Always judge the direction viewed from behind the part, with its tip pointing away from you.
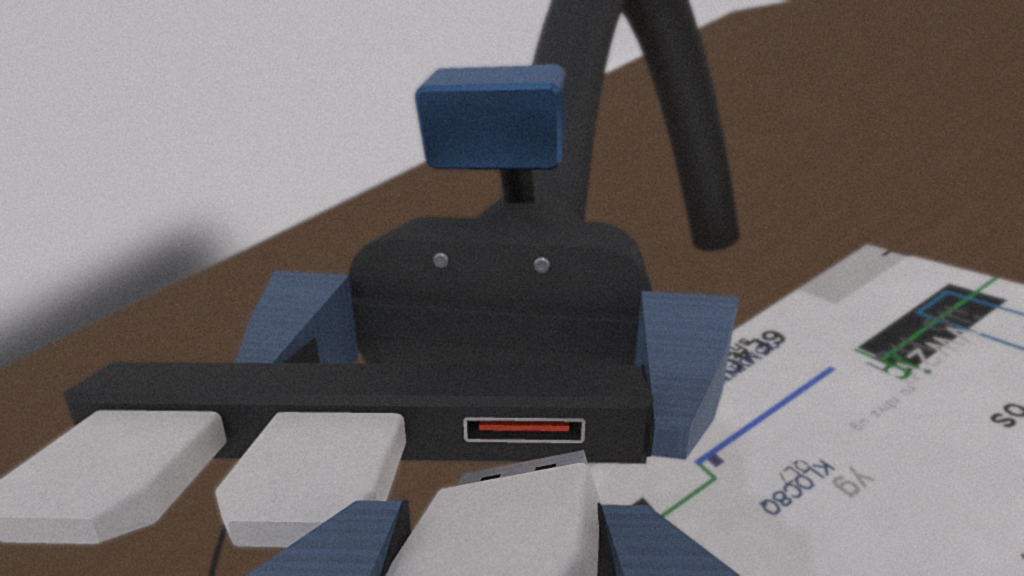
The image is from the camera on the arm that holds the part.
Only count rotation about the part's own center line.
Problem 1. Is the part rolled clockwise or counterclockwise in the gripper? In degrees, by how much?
counterclockwise, 18°
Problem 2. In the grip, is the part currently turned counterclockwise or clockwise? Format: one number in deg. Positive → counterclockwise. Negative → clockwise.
18
